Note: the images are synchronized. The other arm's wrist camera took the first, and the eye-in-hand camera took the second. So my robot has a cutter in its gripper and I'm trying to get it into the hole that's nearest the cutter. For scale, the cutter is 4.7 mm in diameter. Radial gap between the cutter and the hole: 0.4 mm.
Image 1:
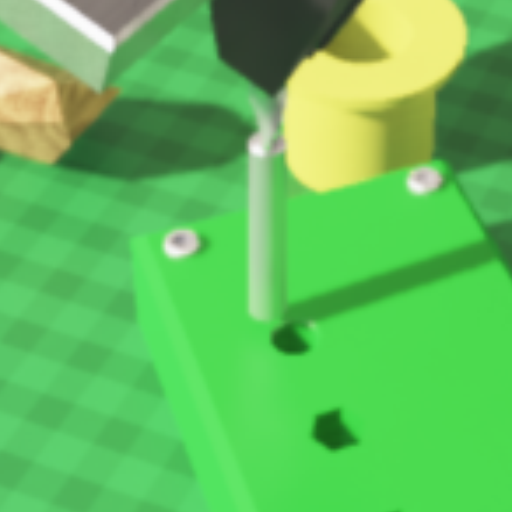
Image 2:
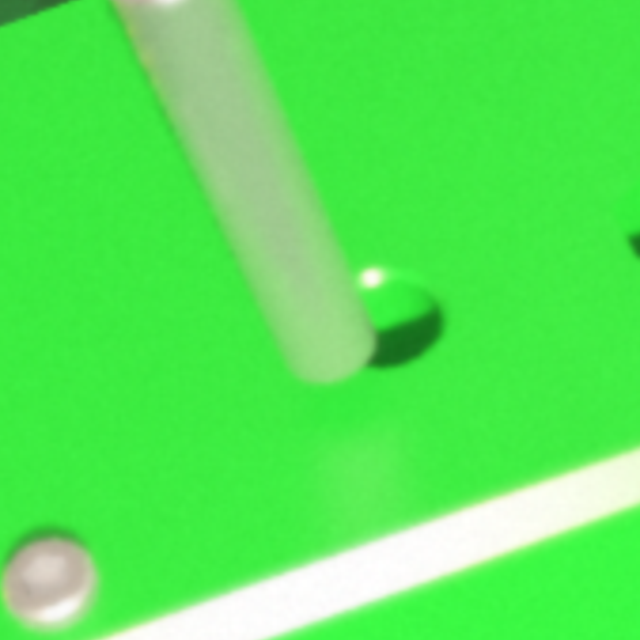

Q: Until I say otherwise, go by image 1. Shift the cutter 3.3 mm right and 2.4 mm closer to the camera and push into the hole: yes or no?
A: No. Tilt the cutter's top 6 degrees closer to the camera, pivoting on its lower end. Then make that move, and guide it straight in.
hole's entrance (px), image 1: (295, 336)
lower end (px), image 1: (267, 311)
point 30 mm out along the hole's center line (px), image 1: (292, 166)
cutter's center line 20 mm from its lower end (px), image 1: (268, 188)
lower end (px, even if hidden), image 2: (331, 349)
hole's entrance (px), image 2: (386, 318)
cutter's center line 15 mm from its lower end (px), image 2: (243, 151)
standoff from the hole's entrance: 2.3 mm
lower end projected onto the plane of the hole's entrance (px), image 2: (339, 376)
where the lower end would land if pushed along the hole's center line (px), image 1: (268, 323)
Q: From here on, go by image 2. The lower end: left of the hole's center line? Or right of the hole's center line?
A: left
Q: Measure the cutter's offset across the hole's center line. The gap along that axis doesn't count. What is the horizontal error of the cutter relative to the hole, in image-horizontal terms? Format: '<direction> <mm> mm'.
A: left 3.0 mm
